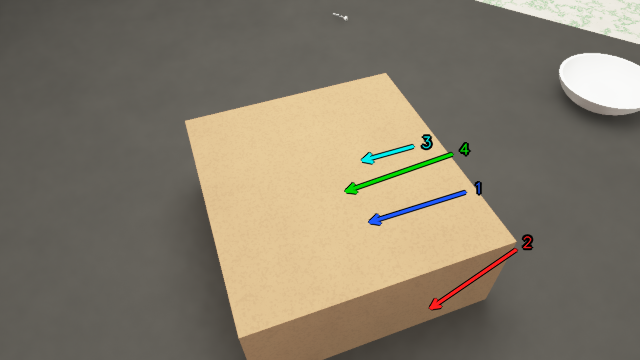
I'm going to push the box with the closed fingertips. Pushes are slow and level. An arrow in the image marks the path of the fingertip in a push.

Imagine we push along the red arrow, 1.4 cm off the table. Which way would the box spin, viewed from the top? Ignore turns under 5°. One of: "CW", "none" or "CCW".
CW
